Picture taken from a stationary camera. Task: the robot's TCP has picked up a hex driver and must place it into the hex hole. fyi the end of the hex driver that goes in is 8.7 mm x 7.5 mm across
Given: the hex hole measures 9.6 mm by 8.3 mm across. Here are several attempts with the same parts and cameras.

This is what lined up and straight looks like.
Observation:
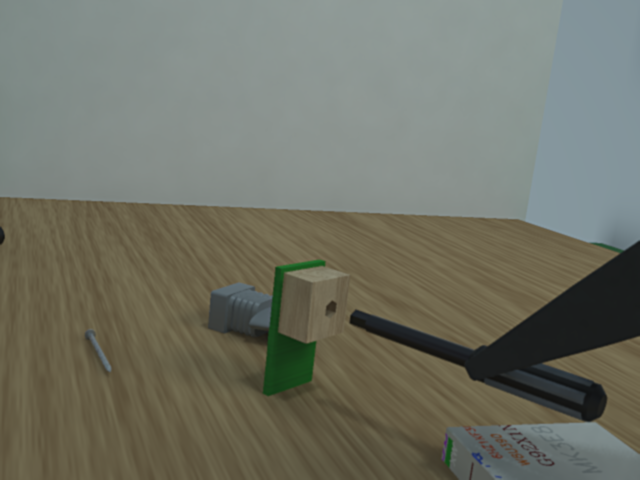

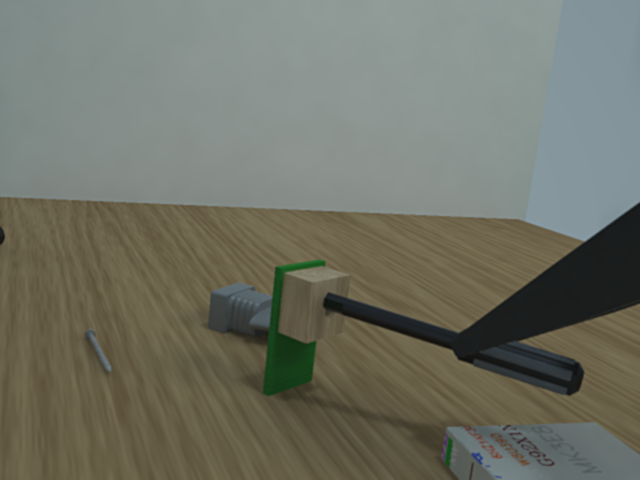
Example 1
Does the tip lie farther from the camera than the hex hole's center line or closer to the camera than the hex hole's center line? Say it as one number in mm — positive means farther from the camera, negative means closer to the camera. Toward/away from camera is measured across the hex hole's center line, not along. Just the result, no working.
-9.7
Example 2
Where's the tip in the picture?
[325, 300]
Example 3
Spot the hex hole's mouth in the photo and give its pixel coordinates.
[331, 309]
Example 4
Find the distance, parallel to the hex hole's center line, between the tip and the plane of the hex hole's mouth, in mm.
2.3 mm

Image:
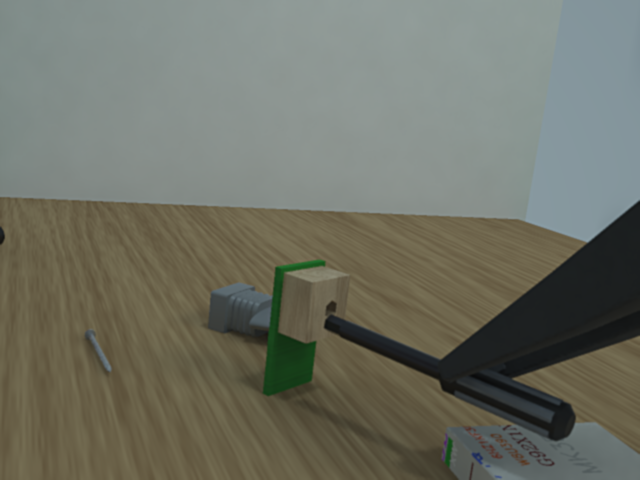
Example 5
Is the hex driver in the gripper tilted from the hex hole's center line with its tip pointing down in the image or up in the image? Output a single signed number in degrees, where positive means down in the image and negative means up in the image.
-2
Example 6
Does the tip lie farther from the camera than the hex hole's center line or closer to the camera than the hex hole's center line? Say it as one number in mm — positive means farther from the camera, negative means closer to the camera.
-8.6
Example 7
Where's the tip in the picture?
[328, 322]
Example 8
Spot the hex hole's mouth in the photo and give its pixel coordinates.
[331, 309]
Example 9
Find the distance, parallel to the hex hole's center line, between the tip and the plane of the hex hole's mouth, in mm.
7.4 mm

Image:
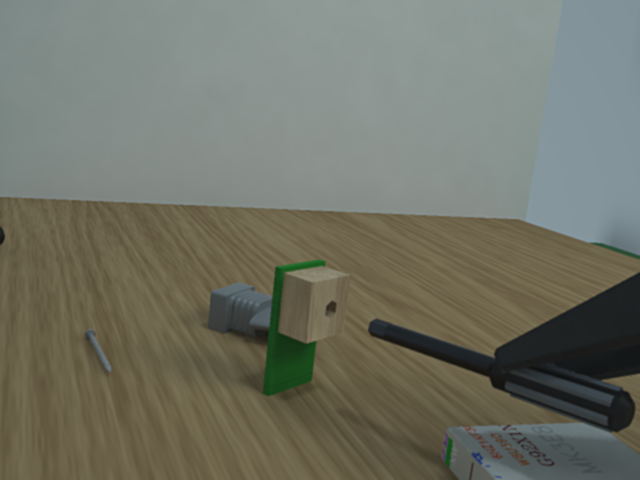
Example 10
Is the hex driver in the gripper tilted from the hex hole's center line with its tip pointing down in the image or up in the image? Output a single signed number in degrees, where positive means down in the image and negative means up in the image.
1
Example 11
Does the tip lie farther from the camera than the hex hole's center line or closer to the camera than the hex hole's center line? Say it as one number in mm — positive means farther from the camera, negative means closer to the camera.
-1.2
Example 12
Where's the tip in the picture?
[372, 326]
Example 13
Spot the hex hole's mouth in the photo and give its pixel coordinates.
[331, 309]
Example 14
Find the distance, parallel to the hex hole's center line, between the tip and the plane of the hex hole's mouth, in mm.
26.8 mm

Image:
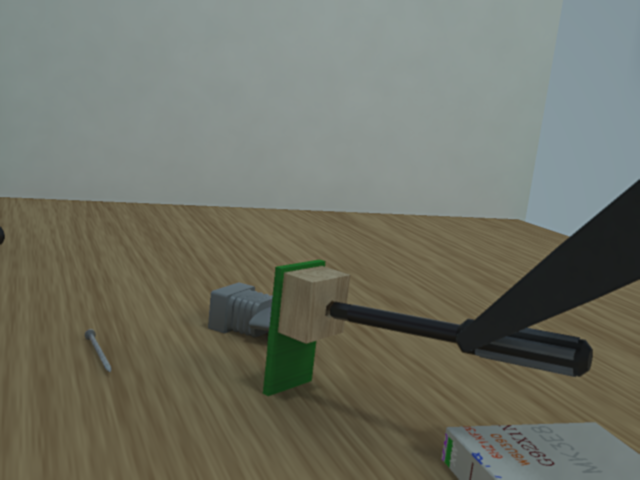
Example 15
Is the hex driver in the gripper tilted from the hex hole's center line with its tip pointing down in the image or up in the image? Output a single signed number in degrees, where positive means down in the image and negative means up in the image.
8
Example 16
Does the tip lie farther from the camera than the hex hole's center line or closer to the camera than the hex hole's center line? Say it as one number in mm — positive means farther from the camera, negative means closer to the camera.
-2.7
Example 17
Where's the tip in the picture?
[333, 309]
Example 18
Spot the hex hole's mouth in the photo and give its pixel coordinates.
[331, 309]
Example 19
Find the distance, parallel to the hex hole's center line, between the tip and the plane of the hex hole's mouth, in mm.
3.4 mm

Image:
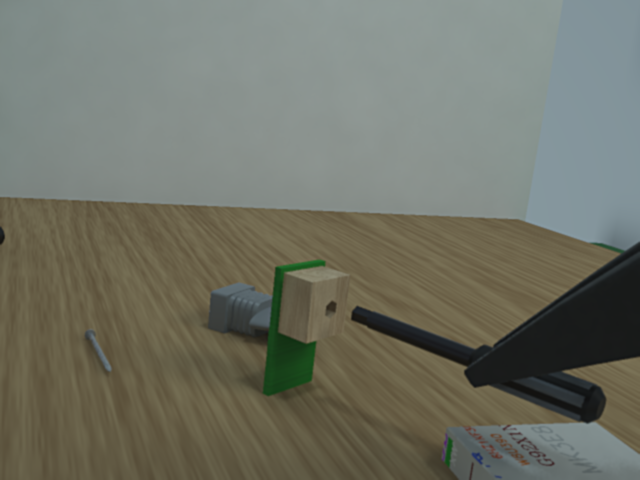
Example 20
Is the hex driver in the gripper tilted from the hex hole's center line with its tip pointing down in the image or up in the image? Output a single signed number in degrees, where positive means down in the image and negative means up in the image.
-1
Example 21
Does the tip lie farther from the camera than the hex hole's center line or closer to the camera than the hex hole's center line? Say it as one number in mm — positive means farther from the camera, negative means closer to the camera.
1.7
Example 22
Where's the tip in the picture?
[355, 313]
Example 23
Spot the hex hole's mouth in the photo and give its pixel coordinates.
[331, 309]
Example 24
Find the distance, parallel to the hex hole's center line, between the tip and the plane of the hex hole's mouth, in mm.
13.2 mm

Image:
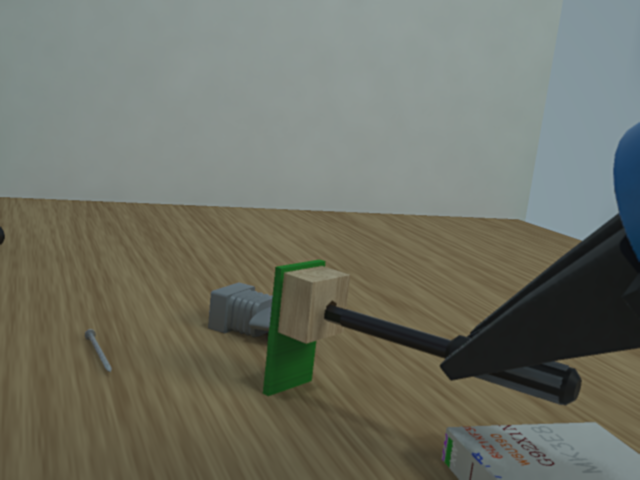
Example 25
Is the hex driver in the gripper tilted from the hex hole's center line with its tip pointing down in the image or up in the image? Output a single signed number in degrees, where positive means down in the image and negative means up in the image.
2
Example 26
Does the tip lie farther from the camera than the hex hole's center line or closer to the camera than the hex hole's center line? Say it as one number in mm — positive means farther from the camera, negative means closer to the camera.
-5.2
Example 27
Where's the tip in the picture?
[327, 312]
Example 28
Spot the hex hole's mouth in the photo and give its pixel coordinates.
[331, 309]
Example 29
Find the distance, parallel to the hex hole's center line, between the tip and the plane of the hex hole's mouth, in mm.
2.7 mm

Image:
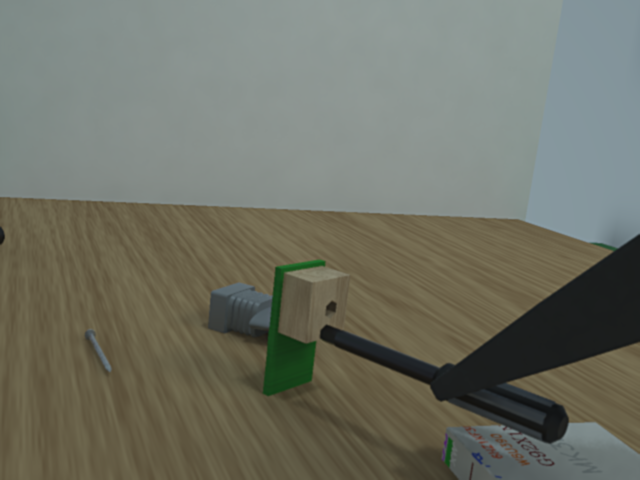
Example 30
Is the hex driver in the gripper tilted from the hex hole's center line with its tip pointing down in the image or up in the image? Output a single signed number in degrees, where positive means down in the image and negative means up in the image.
0
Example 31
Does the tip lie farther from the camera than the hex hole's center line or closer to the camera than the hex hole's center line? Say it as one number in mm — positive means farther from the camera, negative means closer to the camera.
-7.2
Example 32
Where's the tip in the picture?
[324, 332]
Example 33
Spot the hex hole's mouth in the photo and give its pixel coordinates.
[331, 309]
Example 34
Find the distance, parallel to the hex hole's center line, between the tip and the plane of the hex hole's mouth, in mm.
6.2 mm
